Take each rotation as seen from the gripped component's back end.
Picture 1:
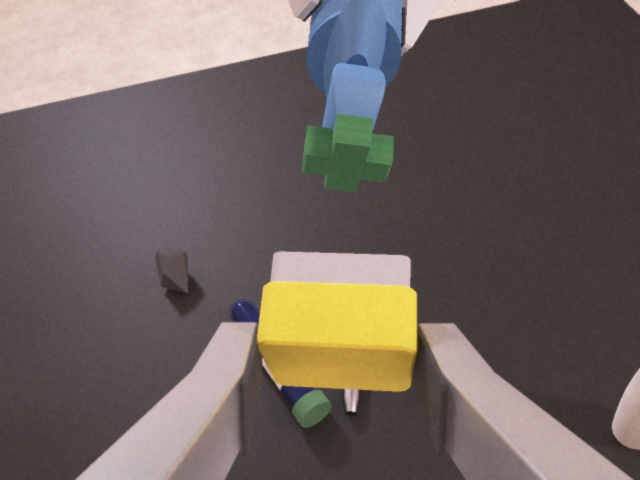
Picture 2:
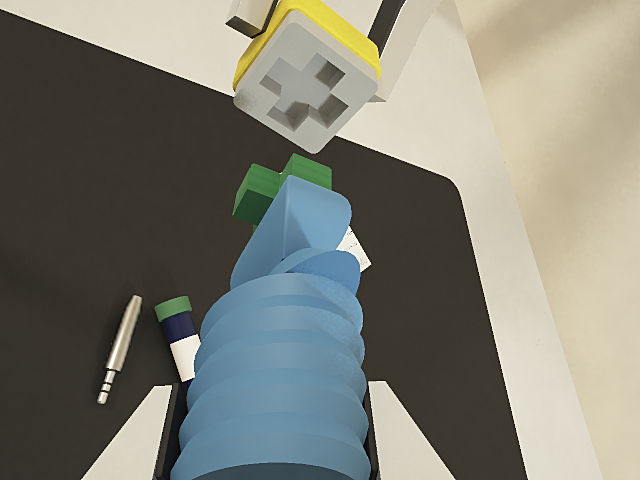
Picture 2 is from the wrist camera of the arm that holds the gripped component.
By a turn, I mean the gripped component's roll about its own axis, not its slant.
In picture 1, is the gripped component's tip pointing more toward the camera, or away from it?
toward

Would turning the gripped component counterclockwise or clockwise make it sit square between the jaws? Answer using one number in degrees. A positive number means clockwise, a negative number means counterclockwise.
-26

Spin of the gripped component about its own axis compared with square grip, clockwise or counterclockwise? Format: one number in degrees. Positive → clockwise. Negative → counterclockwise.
26
